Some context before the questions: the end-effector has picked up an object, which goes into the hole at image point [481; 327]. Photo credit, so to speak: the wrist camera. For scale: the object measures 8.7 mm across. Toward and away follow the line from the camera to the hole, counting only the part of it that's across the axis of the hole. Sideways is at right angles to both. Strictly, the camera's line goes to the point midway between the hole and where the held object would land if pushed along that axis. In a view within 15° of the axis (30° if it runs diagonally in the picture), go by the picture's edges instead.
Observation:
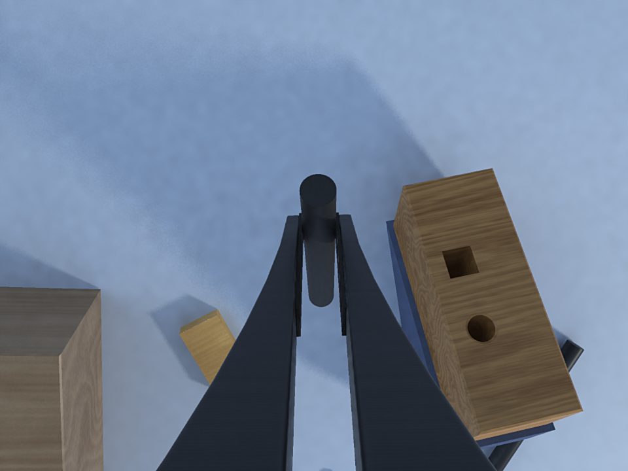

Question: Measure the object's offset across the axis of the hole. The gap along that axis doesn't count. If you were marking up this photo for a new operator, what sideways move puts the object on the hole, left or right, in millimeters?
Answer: Right, 54 mm
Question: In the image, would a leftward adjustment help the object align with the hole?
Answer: No
